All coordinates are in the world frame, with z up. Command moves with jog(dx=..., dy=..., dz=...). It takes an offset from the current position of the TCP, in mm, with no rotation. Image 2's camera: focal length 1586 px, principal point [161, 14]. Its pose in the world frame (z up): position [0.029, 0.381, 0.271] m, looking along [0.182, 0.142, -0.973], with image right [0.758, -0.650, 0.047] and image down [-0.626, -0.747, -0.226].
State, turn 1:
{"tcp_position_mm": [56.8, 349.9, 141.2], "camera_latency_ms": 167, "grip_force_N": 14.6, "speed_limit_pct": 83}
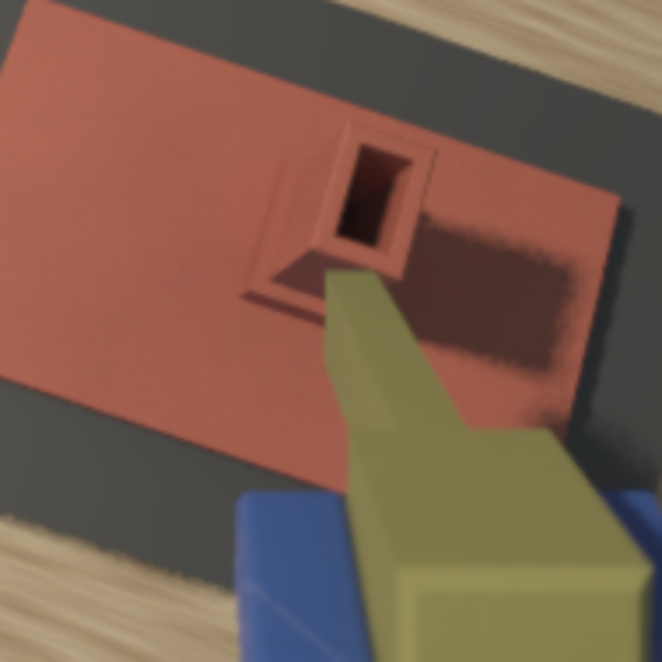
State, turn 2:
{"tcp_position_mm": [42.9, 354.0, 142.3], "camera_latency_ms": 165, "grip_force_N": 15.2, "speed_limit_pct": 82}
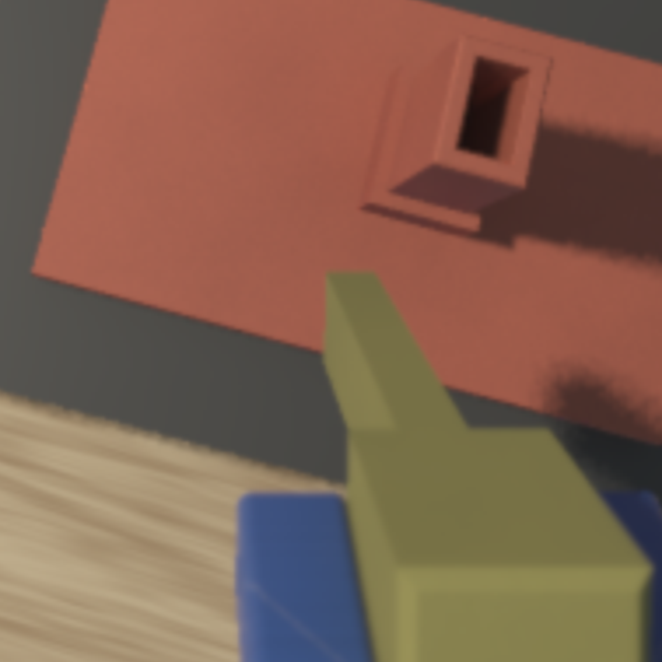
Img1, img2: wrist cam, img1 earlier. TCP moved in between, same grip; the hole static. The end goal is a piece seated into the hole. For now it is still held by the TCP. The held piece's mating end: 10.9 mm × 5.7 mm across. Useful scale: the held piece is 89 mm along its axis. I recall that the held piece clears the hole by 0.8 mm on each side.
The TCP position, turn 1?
[56.8, 349.9, 141.2]
